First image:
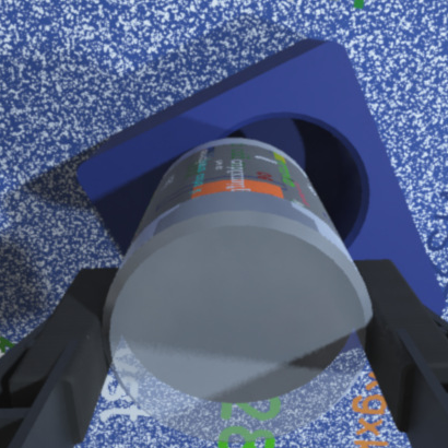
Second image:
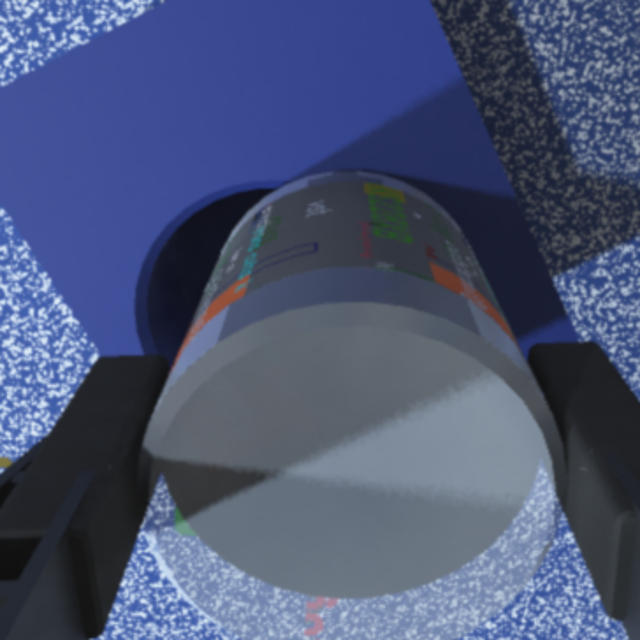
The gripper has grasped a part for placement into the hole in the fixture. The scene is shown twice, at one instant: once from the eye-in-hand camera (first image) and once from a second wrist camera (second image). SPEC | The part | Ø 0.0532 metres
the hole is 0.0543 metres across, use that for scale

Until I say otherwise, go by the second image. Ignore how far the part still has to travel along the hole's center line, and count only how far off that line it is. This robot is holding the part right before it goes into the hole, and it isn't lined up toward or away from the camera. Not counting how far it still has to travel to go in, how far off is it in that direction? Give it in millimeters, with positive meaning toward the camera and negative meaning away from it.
+6.4 mm
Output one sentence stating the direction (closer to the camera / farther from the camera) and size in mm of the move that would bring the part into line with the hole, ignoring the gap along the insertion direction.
Move it 6.4 mm farther from the camera.
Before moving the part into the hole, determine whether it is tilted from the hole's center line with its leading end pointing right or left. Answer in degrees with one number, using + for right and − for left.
0
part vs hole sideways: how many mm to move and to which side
14.0 mm, left
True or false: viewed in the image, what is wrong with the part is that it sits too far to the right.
True
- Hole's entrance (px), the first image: (280, 201)
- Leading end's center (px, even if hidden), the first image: (235, 216)
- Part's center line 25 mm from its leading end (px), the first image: (236, 252)
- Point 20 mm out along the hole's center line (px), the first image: (287, 227)
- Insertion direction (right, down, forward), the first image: [-0.02, -0.31, 0.95]
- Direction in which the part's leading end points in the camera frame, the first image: [-0.02, -0.30, 0.95]
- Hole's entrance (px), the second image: (276, 316)
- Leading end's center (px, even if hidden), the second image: (347, 294)
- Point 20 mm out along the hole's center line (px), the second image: (267, 365)
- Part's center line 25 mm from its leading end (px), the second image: (348, 355)
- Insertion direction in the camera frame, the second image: [-0.02, -0.29, 0.96]
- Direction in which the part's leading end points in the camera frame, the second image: [-0.02, -0.30, 0.95]
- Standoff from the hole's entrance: 0.4 mm
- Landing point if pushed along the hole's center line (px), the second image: (347, 293)
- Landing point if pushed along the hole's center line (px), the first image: (235, 216)
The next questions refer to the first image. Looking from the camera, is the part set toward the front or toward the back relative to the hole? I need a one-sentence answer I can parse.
It is set toward the back.
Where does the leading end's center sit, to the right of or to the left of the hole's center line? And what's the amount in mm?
15.1 mm left
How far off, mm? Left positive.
15.1 mm
